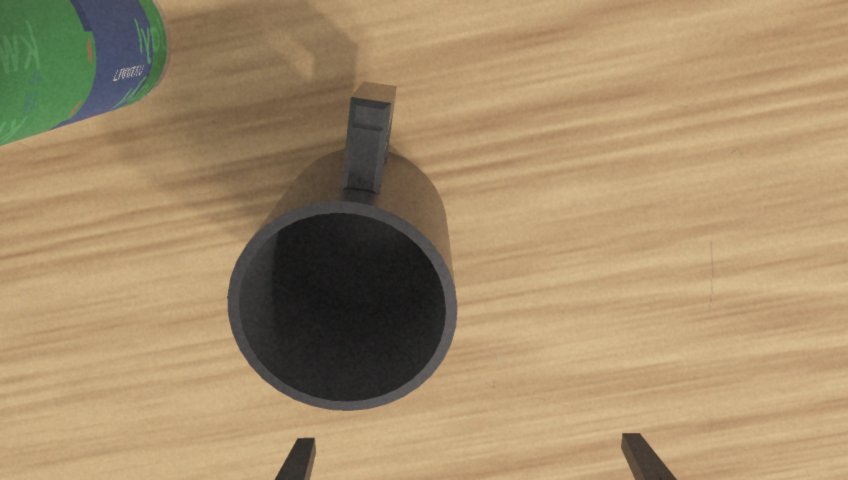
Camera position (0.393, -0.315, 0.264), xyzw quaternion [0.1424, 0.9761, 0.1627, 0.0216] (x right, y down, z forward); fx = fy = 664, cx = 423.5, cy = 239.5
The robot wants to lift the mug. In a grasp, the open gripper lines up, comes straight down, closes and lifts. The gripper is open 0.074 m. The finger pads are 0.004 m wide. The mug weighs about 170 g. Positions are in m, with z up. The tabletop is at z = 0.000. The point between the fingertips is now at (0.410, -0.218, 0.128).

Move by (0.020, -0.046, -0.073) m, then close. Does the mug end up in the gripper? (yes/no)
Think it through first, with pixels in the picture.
Open fingertips: (242, 208) and (468, 204)
Their height above the table: 0.056 m
Way in: clear.
The fingers overlap it by 0.025 m from their tips.
Width at the pads: 0.011 m
Once gripped, the pads press on it head-on.
Weight: about 170 g
Center of mass: (358, 242), 0.020 m horizontally from the middle of where it's gripped
The pads can hold that.
Answer: yes
